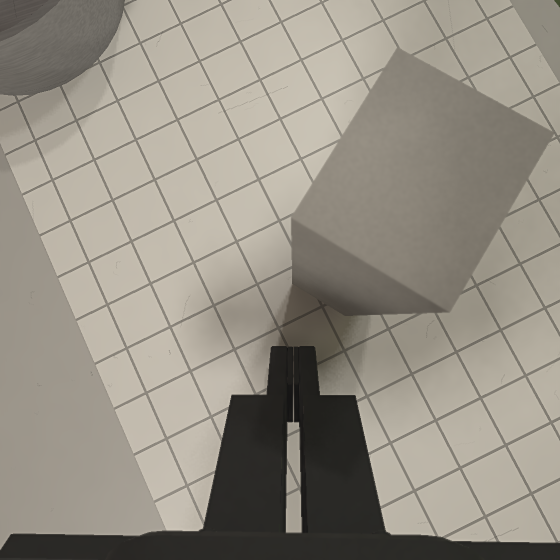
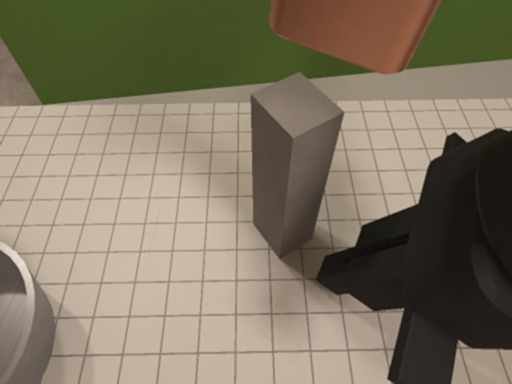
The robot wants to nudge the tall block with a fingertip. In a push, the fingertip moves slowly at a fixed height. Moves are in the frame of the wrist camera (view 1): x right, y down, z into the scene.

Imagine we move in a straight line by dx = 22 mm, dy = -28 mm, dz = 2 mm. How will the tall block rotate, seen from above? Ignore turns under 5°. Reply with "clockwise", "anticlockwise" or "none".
anticlockwise

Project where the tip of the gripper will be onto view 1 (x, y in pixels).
[345, 296]

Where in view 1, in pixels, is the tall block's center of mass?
[358, 245]

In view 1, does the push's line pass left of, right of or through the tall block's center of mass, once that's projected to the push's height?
Right of it
